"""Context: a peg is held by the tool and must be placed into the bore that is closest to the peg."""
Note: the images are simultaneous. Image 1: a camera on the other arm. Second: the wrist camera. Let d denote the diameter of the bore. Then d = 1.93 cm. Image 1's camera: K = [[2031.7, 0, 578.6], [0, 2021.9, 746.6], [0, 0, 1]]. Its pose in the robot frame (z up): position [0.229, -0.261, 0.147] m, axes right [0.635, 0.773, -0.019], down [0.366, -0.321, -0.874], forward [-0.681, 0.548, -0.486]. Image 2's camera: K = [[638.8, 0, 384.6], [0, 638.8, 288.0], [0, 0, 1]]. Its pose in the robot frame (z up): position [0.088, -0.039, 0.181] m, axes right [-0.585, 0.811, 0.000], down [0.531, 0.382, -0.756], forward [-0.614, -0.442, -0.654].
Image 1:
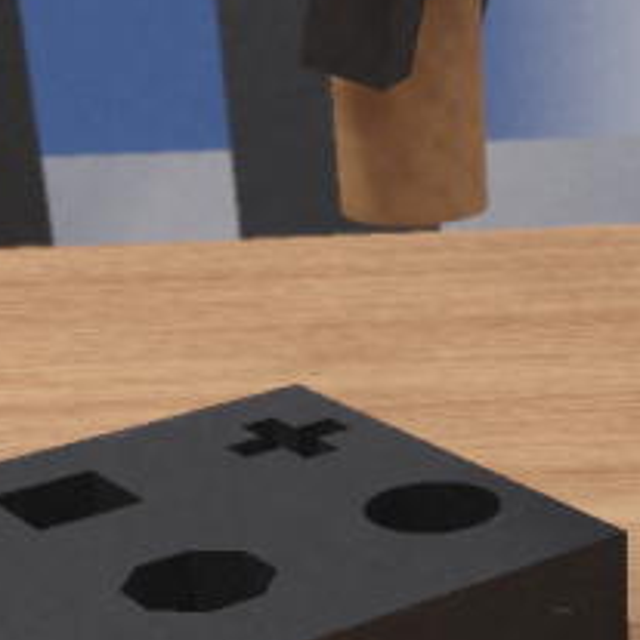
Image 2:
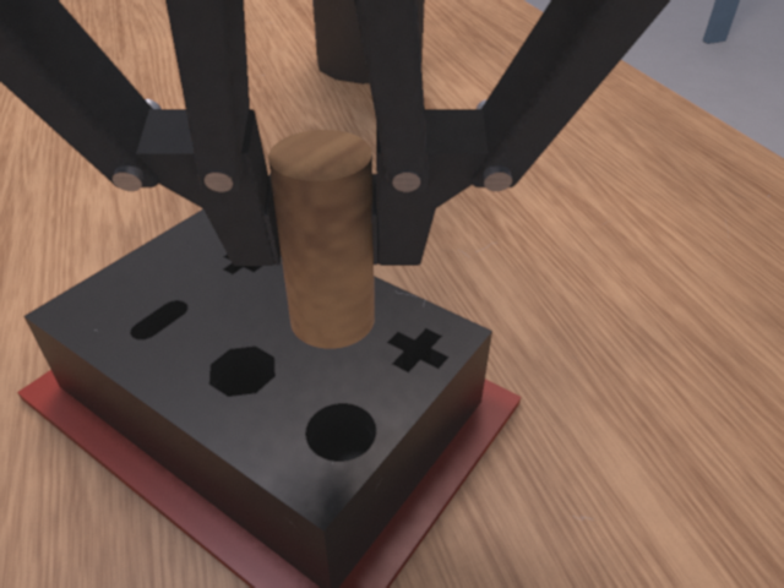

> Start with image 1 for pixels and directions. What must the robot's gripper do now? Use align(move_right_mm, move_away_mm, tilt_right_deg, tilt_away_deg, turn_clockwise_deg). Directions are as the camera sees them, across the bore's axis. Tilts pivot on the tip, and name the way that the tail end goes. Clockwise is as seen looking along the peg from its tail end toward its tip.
align(0.1, 0.0, 0, 0, 0)
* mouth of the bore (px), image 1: [432, 506]
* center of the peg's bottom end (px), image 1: [414, 207]
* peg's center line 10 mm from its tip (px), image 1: [410, 128]
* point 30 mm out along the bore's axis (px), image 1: [420, 297]
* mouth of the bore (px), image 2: [341, 431]
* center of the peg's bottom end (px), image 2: [332, 318]
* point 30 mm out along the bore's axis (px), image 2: [335, 354]
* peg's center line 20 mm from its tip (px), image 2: [327, 247]
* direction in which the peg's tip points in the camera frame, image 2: [0.00, 0.76, 0.66]
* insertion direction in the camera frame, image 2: [0.00, 0.76, 0.65]
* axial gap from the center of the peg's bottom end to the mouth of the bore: 41.9 mm
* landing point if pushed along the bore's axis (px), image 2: [341, 431]
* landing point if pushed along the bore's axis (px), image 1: [432, 506]
